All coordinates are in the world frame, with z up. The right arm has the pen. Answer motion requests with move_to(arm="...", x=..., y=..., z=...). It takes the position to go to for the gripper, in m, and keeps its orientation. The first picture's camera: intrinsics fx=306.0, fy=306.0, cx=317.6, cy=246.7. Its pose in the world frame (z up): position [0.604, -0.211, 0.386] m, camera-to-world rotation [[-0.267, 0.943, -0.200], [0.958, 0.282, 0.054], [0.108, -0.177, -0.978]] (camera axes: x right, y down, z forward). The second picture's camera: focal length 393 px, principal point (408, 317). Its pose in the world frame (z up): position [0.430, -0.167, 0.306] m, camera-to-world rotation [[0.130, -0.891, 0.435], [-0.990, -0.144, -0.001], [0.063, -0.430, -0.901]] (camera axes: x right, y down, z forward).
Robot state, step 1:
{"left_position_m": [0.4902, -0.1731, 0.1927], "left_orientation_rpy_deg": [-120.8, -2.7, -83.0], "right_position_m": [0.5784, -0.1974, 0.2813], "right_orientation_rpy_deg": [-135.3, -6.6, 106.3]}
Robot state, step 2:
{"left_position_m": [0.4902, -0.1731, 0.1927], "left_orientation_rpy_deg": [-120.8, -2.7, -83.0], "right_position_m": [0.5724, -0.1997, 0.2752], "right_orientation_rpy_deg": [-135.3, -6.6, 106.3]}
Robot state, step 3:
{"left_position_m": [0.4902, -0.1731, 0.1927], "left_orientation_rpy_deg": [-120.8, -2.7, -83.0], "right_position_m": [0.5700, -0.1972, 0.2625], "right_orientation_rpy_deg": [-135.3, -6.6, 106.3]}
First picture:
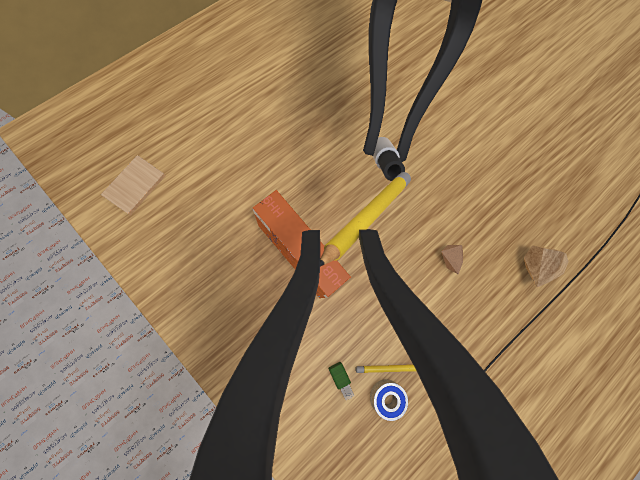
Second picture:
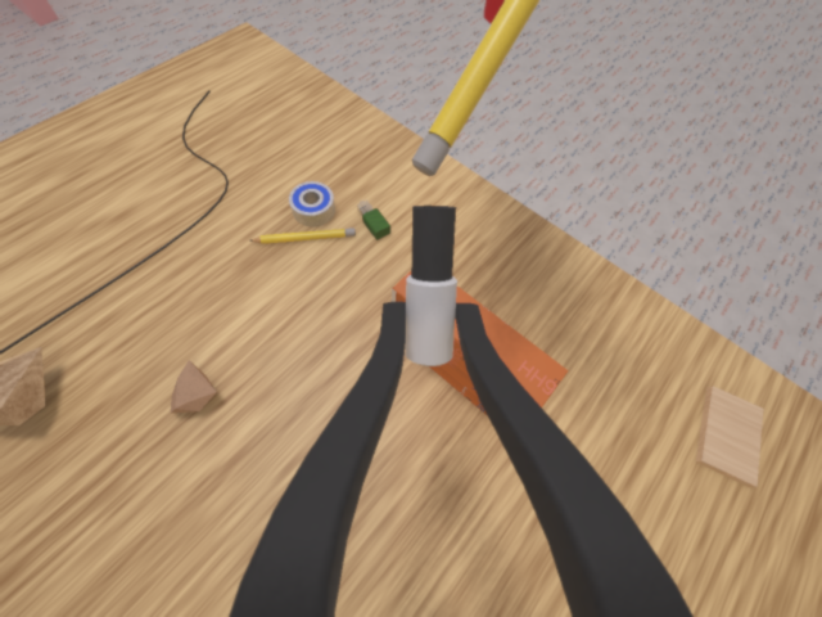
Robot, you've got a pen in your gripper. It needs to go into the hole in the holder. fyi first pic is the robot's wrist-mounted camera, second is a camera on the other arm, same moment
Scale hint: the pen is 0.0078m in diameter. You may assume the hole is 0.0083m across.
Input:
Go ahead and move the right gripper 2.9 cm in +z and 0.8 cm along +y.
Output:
move_to(arm="right", x=0.5700, y=-0.1892, z=0.2915)
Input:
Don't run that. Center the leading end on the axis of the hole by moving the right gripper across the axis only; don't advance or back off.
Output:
move_to(arm="right", x=0.5708, y=-0.2012, z=0.2624)
